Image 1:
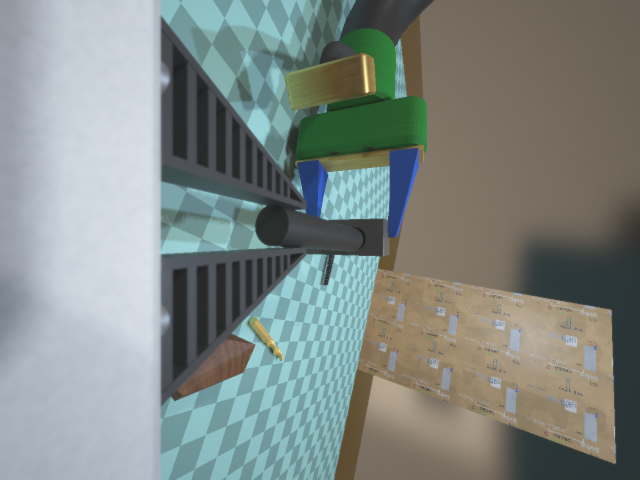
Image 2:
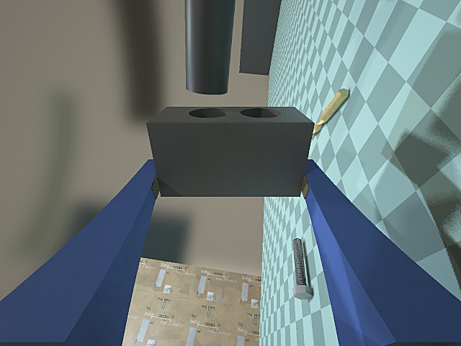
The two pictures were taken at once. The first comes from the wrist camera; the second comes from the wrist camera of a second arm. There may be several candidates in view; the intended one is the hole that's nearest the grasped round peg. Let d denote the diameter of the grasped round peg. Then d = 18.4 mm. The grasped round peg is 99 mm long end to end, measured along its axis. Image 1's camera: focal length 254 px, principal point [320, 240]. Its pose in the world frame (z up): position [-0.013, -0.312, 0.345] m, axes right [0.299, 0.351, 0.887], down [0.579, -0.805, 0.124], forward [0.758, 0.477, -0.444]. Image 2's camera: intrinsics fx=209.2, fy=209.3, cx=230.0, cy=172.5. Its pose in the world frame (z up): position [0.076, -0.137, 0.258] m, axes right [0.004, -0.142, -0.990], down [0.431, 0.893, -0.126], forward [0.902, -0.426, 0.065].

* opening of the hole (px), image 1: [354, 238]
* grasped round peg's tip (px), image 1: [351, 239]
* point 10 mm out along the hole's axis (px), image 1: [350, 238]
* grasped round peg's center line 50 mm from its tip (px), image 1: [322, 234]
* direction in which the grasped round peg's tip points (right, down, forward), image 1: [0.46, 0.06, 0.88]
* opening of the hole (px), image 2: [209, 112]
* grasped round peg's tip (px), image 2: [207, 89]
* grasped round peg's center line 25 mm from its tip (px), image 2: [209, 20]
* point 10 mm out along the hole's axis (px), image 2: [208, 89]
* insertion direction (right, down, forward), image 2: [0.00, 0.87, 0.49]
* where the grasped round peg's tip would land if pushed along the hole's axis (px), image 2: [208, 112]
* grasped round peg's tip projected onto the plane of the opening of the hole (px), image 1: [354, 239]
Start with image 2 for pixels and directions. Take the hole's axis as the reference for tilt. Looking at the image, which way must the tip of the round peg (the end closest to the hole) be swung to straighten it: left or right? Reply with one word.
right
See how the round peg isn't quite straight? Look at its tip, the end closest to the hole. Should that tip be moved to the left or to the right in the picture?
Right
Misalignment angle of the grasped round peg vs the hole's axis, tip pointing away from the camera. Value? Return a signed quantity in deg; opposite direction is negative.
+4
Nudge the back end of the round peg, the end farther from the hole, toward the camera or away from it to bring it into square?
Away from it
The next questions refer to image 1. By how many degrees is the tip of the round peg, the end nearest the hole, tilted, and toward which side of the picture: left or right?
6° to the right
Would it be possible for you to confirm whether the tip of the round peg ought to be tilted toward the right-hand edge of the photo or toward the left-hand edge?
It ought to be tilted toward the left-hand edge.
